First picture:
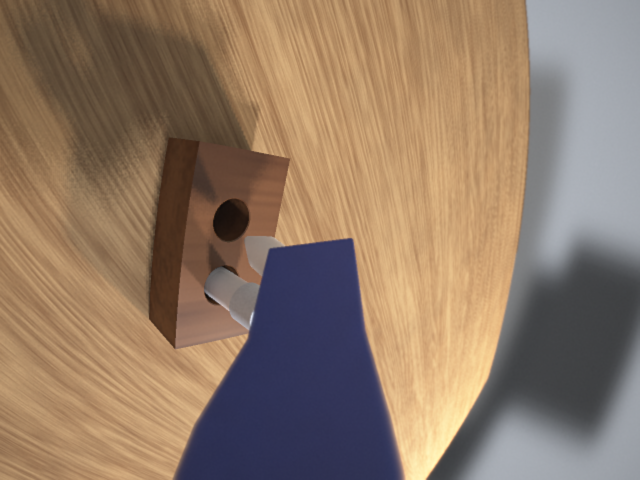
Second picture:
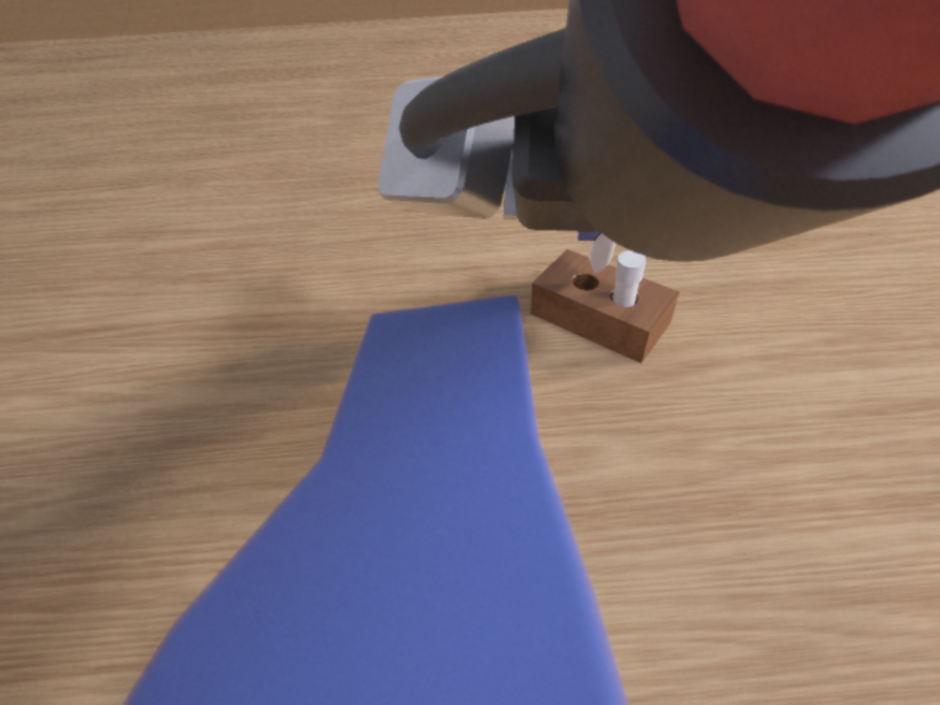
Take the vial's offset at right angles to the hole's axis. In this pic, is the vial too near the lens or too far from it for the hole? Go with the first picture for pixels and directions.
Too far
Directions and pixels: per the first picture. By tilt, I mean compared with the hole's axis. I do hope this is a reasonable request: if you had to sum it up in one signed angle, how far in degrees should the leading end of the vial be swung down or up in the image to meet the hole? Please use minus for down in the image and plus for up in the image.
-9°
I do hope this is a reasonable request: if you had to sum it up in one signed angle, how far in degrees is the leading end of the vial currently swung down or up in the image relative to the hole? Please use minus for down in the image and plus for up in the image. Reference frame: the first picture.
+9°
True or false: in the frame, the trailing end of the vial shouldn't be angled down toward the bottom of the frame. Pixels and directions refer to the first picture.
True
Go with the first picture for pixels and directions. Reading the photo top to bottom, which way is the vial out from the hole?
Toward the bottom
